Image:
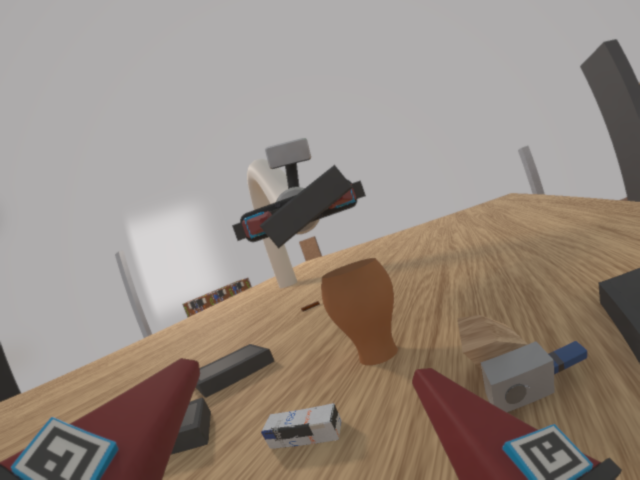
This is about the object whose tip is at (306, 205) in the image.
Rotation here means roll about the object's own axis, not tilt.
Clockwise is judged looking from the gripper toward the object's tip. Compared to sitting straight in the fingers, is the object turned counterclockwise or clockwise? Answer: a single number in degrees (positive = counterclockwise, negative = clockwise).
-20.1

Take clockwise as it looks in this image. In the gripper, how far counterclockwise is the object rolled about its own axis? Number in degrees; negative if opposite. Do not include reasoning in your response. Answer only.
+20.1

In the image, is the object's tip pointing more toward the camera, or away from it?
Toward

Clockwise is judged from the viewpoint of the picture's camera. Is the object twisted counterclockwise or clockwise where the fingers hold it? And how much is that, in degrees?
20.1° counterclockwise

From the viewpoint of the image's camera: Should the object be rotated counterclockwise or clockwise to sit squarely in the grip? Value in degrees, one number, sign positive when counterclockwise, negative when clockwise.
-20.1
